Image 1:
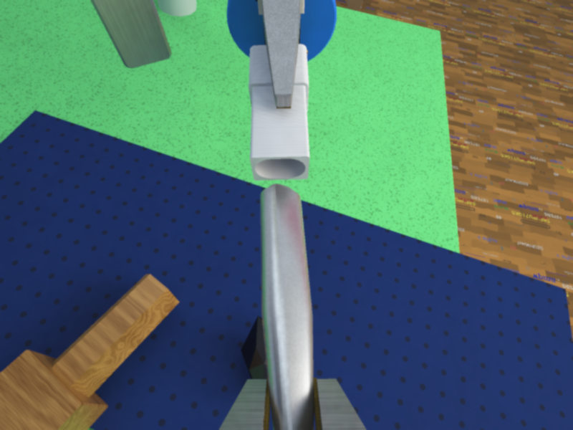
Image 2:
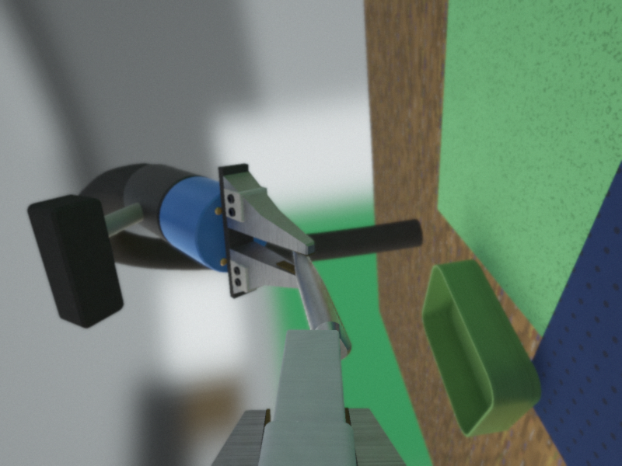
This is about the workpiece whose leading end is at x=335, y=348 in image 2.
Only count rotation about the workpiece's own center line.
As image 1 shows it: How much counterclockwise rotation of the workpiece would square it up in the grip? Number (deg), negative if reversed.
28
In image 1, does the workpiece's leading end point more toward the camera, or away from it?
away
